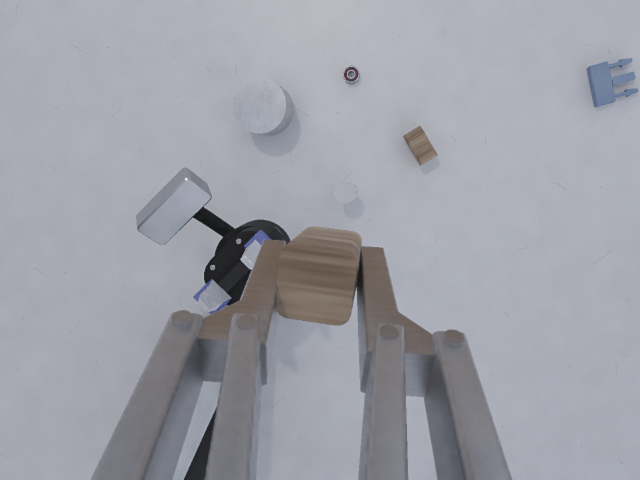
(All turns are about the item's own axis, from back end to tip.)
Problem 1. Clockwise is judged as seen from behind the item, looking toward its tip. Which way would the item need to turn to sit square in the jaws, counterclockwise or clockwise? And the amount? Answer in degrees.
2° counterclockwise

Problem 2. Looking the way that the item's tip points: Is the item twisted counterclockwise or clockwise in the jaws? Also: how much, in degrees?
2° clockwise
